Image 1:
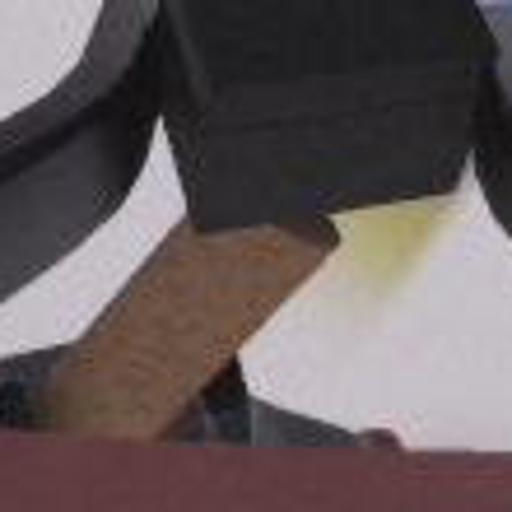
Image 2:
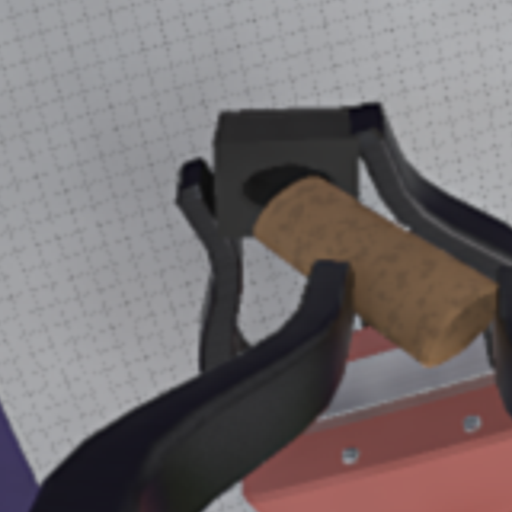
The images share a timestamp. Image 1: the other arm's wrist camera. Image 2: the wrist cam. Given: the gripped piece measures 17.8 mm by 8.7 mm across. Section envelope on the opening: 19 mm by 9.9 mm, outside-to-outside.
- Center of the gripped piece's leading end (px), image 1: (286, 202)
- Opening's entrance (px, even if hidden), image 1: (302, 141)
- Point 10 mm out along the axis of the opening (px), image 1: (292, 193)
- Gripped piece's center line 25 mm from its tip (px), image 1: (181, 318)
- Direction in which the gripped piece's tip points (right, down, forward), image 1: [0.59, -0.69, -0.42]
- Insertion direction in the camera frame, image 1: [0.16, -0.70, -0.69]
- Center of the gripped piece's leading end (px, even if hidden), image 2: (287, 208)
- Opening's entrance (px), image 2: (287, 189)
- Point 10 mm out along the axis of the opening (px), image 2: (287, 207)
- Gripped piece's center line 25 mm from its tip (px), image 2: (358, 255)
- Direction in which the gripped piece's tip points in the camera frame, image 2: [-0.63, -0.35, 0.70]
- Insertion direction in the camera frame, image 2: [-0.16, -0.39, 0.91]
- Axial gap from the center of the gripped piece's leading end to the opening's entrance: 13.2 mm
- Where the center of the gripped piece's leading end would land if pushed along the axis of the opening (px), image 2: (287, 184)
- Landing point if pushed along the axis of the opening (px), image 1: (298, 133)
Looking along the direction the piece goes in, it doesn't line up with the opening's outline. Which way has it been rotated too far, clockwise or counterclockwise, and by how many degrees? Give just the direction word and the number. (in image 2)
counterclockwise 28
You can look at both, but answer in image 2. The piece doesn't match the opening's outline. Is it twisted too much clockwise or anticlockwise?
anticlockwise
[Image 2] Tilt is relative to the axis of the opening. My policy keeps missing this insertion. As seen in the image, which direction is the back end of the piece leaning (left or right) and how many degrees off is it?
Right, 29 degrees
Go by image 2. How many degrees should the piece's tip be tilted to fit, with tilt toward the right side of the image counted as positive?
29°
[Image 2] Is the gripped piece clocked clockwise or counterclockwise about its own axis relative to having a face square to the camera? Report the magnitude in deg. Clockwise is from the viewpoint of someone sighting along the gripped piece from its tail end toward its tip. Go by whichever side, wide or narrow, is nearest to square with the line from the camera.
20° clockwise
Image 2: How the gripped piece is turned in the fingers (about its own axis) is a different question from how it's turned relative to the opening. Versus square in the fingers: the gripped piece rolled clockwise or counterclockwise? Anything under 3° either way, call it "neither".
Counterclockwise
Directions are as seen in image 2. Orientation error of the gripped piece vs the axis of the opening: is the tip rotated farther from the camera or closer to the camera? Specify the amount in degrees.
1° closer
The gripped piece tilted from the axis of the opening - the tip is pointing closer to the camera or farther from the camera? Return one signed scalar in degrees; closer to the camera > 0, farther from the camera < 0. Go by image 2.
+1
